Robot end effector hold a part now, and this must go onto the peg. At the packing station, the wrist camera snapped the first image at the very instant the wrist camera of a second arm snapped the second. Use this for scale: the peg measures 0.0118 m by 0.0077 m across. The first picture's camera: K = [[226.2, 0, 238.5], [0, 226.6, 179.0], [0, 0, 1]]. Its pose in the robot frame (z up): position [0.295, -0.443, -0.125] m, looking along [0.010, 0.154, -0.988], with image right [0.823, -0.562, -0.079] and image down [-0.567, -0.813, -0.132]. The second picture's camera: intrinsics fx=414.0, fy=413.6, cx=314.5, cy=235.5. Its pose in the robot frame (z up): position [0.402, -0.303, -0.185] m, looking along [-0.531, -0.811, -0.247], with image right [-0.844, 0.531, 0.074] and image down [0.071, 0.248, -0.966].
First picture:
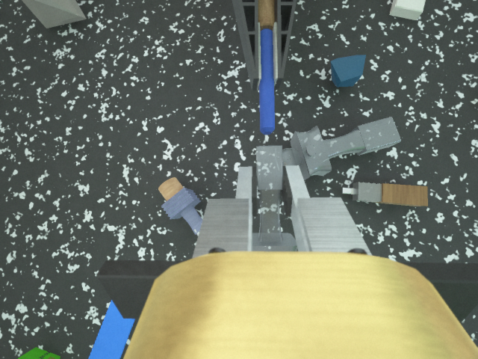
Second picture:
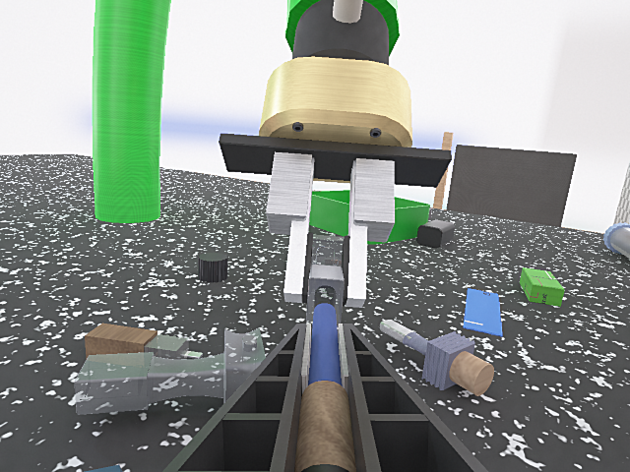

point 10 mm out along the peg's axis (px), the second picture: (324, 308)
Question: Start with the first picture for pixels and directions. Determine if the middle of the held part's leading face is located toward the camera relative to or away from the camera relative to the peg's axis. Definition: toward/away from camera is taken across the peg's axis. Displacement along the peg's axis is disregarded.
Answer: toward
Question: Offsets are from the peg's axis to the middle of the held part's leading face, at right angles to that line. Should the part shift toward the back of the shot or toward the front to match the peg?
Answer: Toward the back
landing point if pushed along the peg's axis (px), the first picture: (267, 131)
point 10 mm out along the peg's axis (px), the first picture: (267, 151)
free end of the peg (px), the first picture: (267, 133)
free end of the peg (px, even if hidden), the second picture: (324, 317)
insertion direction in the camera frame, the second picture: [-0.02, 0.15, -0.99]
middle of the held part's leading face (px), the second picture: (325, 301)
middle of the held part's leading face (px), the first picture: (268, 148)
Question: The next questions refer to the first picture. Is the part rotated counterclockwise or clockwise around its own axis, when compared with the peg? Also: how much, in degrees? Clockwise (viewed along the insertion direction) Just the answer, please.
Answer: 5° counterclockwise
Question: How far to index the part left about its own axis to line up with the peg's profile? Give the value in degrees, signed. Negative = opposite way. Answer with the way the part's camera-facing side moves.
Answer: -5
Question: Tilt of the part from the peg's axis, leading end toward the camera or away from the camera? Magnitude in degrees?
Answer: 0°
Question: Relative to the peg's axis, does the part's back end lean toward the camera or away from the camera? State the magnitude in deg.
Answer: 0°
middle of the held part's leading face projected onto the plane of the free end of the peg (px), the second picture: (325, 309)
